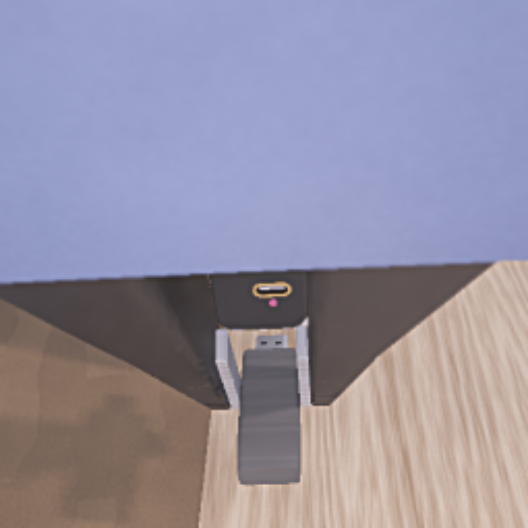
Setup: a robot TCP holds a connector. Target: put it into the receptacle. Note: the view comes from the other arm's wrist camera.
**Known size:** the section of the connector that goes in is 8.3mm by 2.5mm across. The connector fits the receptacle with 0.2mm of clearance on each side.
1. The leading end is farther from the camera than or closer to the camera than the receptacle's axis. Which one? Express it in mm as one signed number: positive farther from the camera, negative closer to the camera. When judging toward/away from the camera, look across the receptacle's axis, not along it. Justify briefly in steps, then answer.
Leading end at (271, 338), receptacle at (272, 289)
Gap along the axis ≈ 15.4 mm
Pushed straight in, it lands at (272, 300)
Its miss has a component of 11.0 px farther from the camera
Scale that way ≈ 2.92 px/mm
Offset = 11.0 / 2.92 = 3.8 mm
Final answer: 3.8

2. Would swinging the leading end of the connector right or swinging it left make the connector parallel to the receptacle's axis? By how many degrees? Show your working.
Leading end at (271, 338)
30 mm back along its center line: (269, 425)
If it were straight, that would be at (270, 426)
The difference has a component of 1.1 px left
At about 4.46 px/mm, that's 1.1 / 4.46 = 0.2 mm
Its tail end leans asin(0.2 / 30) = 0° that way
Final answer: 0 degrees

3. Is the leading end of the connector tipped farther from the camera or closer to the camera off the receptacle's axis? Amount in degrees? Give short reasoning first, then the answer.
Leading end at (271, 338)
30 mm back along its center line: (269, 425)
If it were straight, that would be at (270, 426)
The difference has a component of 0.4 px closer to the camera
At about 2.95 px/mm, that's 0.4 / 2.95 = 0.1 mm
Its tail end leans asin(0.1 / 30) = 0° that way
Final answer: 0 degrees

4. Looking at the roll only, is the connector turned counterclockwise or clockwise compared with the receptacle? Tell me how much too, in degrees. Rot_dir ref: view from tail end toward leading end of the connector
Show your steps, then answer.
Across its leading end, its midline runs from (255, 338) to (287, 337)
Matched to the receptacle, that would run from (255, 338) to (287, 337)
So it's rolled about 0°
Final answer: 0 degrees

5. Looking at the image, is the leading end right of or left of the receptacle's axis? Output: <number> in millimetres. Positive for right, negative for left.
0.2
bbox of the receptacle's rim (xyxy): [256, 285, 288, 294]
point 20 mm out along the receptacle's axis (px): (271, 339)
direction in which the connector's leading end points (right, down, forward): [-0.08, -0.60, 0.80]
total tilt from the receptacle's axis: 1 degree
